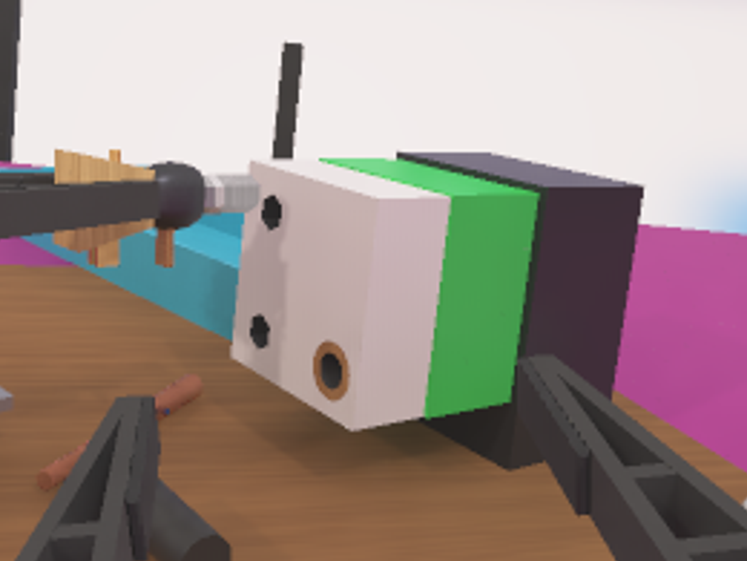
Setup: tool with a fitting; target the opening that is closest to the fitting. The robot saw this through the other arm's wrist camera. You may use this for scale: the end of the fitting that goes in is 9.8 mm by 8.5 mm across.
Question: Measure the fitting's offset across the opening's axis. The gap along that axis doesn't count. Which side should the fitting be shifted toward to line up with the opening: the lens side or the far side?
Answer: the far side

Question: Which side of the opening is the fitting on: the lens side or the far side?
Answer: the lens side

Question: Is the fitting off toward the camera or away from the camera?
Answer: toward the camera

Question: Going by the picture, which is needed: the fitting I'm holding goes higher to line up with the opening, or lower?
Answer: lower

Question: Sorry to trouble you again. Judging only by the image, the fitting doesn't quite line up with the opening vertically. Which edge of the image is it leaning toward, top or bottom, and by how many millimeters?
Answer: Top, 5.2 mm

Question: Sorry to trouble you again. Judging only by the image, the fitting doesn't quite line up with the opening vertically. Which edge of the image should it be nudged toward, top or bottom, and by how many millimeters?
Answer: Bottom, 5.2 mm
